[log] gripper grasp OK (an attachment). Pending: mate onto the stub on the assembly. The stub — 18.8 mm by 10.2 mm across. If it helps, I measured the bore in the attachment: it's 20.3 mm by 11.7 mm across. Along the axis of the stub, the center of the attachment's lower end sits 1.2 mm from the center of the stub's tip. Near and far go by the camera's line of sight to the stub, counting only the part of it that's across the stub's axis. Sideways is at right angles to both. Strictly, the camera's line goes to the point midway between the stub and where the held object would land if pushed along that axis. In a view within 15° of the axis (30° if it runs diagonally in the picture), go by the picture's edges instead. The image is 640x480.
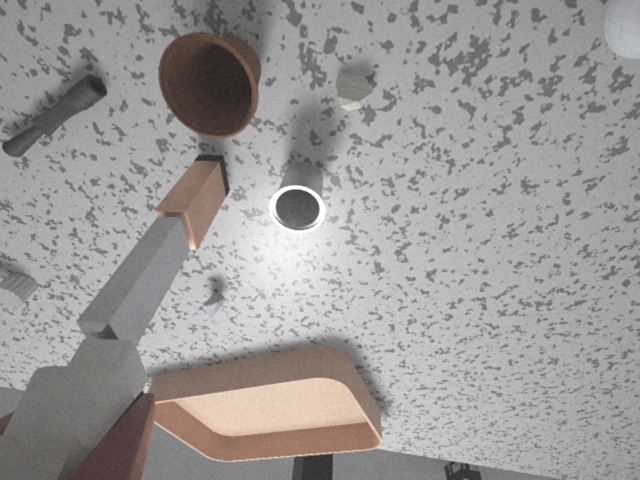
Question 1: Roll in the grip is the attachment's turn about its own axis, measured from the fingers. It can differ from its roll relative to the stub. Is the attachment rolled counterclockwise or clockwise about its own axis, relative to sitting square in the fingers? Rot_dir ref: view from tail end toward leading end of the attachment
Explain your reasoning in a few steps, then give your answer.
Across its leading end, its midline runs from (93, 358) to (142, 360)
Square in the fingers, that would run from (94, 359) to (141, 358)
So it's rolled about 8° clockwise
So: Clockwise
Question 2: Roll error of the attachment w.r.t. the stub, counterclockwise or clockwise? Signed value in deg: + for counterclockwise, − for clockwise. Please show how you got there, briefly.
Across its leading end, its midline runs from (93, 358) to (142, 360)
Matched to the stub, that would run from (94, 359) to (141, 358)
So it's rolled about 8° clockwise
So: -8
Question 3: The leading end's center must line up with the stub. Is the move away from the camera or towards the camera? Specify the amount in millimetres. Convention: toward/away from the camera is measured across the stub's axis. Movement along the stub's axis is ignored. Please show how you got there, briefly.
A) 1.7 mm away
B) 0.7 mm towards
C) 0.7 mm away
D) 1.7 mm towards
Leading end at (118, 359), stub at (100, 345)
Gap along the axis ≈ 1.2 mm
Pushed straight on, it lands at (120, 355)
Its miss has a component of 2.7 px away from the camera
Scale that way ≈ 1.56 px/mm
Offset = 2.7 / 1.56 = 1.7 mm
So: D
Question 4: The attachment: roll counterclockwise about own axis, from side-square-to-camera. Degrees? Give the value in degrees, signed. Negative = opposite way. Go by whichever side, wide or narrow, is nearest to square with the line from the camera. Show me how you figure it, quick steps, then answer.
Across its leading end, its midline runs from (93, 358) to (142, 360)
Square to the camera, that would run from (93, 353) to (141, 365)
So it's rolled about 25° counterclockwise
So: 25
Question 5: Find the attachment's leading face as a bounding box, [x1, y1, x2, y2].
[82, 337, 148, 377]
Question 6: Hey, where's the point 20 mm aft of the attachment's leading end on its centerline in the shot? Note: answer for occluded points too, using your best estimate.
(87, 425)
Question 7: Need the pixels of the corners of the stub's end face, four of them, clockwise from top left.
(81, 331), (100, 332), (119, 359), (101, 358)
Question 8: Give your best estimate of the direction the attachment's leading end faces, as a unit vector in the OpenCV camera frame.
[-0.04, -0.64, 0.76]
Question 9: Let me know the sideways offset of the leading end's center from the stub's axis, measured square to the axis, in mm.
6.8 mm
